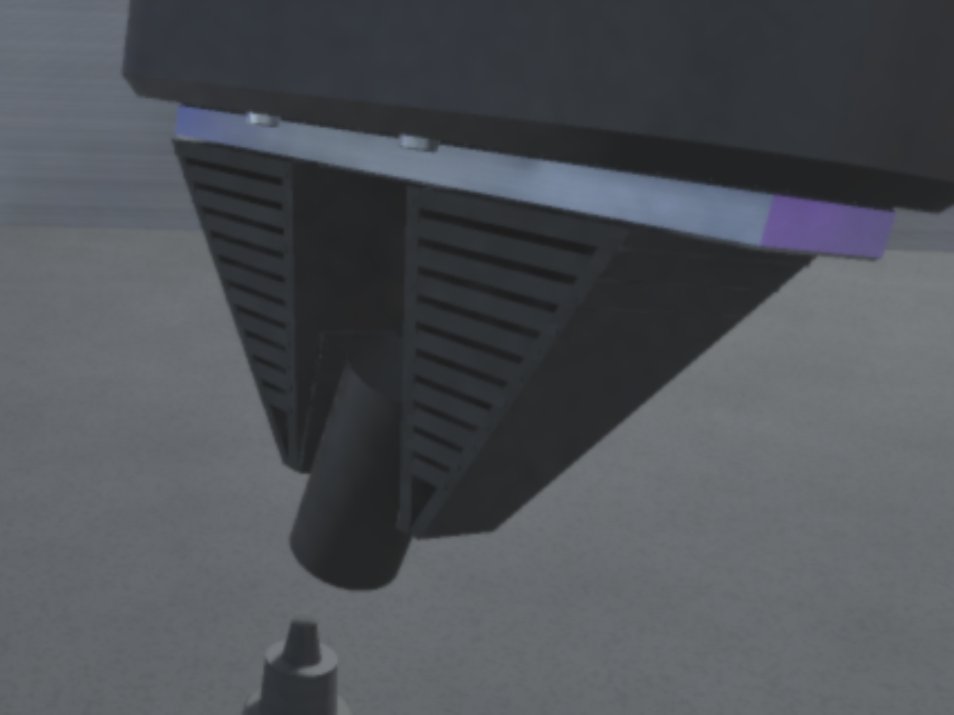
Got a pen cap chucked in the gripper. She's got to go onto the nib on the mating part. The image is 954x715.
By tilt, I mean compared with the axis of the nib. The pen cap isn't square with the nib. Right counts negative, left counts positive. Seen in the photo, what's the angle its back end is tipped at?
-12°
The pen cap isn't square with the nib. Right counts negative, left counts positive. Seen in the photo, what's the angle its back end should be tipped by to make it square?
12°
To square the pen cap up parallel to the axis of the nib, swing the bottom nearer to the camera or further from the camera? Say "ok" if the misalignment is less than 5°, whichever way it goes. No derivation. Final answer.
nearer
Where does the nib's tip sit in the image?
[304, 620]
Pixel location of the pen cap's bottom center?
[344, 552]
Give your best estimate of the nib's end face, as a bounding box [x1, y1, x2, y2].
[292, 614, 316, 626]
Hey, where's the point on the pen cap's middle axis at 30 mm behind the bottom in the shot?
[397, 407]
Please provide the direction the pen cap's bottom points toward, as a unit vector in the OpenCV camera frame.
[-0.20, 0.78, 0.60]
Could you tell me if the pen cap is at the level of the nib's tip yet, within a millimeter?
no
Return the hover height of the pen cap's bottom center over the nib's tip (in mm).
13 mm
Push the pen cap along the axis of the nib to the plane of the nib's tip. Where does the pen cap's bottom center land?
[338, 622]
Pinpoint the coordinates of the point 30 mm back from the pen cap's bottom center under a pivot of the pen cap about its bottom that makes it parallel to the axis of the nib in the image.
[358, 380]
